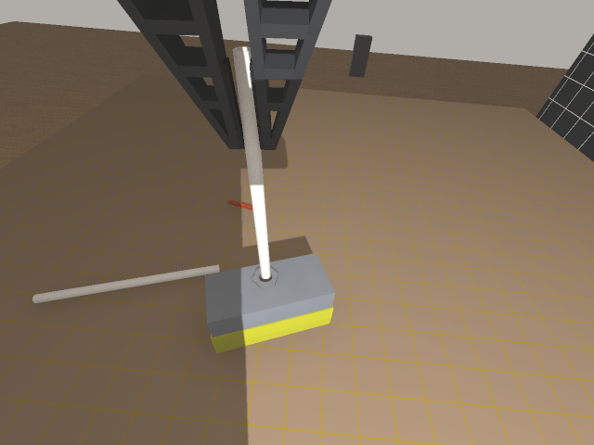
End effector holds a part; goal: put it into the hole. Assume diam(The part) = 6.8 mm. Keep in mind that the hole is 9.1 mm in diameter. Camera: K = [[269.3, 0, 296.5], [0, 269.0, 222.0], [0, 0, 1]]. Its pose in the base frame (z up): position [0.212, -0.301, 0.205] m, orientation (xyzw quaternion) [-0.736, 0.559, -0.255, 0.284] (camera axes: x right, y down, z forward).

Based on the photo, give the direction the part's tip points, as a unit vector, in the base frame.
[0.03, -0.02, -1.00]

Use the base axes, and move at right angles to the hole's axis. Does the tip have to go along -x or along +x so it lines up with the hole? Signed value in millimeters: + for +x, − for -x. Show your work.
Move right ≈ -0.4 mm, along [0.37, -0.93, 0.01]
Move to the far side ≈ -0.6 mm, along [0.93, 0.37, -0.07]
x: -0.4 × 0.37 + -0.6 × 0.93 = -0.7 mm
So: -0.7

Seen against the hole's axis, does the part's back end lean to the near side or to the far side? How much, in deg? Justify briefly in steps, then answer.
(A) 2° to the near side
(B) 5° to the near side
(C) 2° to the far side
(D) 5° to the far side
Tip at [265, 275]
50 mm back along its center line: [261, 227]
If it were straight, that would be at [262, 221]
The difference has a component of 5.3 px to the near side
At about 1.14 px/mm, that's 5.3 / 1.14 = 4.6 mm
Its back end leans asin(4.6 / 50) = 5° that way, so its tip points to the far side
So: B

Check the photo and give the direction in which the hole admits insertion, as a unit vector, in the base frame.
[-0.06, -0.04, -1.00]

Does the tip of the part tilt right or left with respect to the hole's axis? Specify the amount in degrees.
right, 1°

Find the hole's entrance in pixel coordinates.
[265, 276]

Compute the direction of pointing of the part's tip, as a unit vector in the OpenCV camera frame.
[-0.03, 0.69, 0.73]

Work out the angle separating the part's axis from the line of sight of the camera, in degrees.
33°

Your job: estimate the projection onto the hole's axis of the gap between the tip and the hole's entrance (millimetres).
0.5 mm

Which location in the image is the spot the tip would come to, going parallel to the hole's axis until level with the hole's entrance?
[265, 275]
